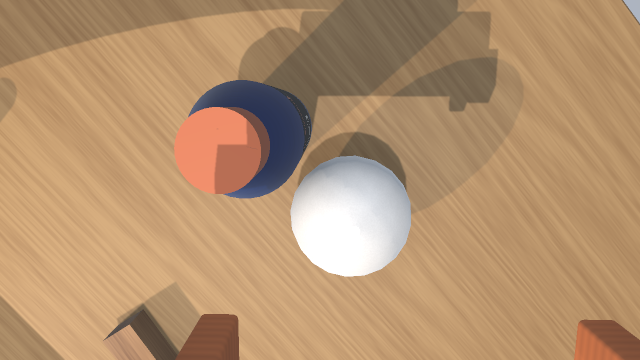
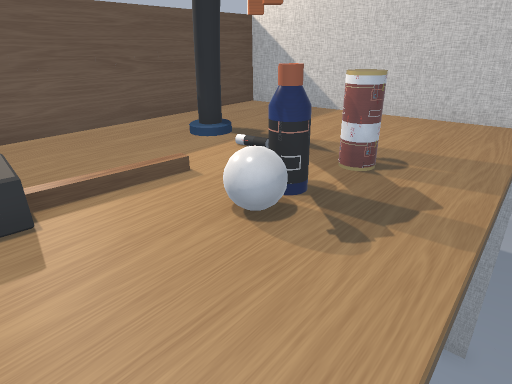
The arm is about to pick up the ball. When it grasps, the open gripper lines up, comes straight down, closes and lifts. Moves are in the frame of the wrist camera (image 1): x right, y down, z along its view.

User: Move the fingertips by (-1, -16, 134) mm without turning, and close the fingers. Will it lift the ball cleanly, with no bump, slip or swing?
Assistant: No

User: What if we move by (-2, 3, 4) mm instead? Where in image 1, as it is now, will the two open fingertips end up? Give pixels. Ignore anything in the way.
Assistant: (234, 351) and (557, 357)

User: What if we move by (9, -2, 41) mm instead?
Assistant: (290, 290) and (531, 294)

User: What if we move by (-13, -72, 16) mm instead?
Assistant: (202, 51) and (493, 52)
